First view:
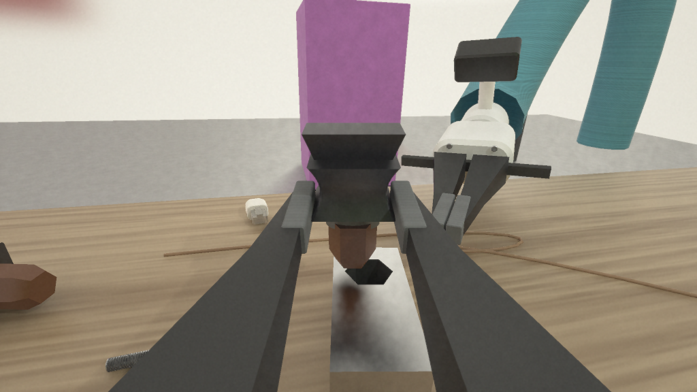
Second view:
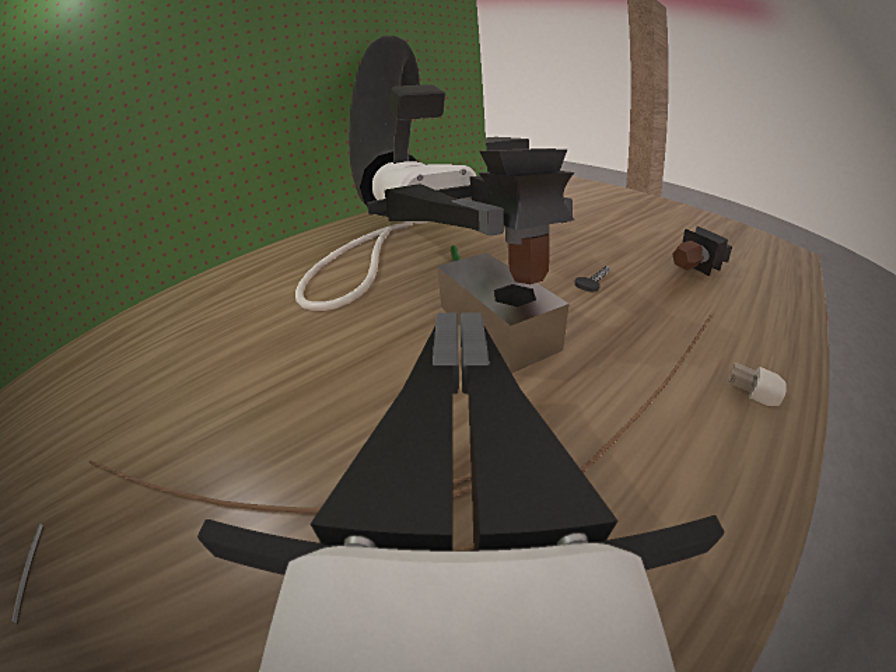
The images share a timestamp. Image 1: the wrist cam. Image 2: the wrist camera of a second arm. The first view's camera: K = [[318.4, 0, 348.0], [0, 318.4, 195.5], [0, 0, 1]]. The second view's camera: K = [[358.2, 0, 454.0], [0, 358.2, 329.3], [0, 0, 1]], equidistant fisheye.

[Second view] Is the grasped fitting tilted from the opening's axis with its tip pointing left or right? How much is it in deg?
right, 1.8°
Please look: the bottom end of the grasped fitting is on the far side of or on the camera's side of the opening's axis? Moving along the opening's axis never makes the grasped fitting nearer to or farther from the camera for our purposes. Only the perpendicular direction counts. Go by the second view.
far side
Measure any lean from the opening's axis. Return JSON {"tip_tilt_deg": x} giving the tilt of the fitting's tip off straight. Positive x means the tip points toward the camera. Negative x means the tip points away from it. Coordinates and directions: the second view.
{"tip_tilt_deg": 4.7}
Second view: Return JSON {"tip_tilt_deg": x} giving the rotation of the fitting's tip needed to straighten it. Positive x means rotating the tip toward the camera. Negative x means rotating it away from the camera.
{"tip_tilt_deg": -4.7}
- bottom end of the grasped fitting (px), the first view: (352, 258)
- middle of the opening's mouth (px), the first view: (368, 271)
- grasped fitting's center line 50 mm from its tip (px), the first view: (353, 166)
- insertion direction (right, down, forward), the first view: [-0.02, 0.92, 0.39]
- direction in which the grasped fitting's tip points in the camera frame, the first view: [0.00, 0.88, 0.47]
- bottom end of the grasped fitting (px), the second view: (528, 278)
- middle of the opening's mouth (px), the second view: (514, 294)
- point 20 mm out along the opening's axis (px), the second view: (515, 259)
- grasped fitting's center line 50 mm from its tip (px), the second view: (526, 182)
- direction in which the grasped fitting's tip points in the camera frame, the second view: [0.09, 0.86, 0.49]
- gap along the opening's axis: 7.3 mm
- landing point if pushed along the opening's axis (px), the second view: (527, 290)
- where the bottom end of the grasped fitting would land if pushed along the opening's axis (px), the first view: (352, 270)
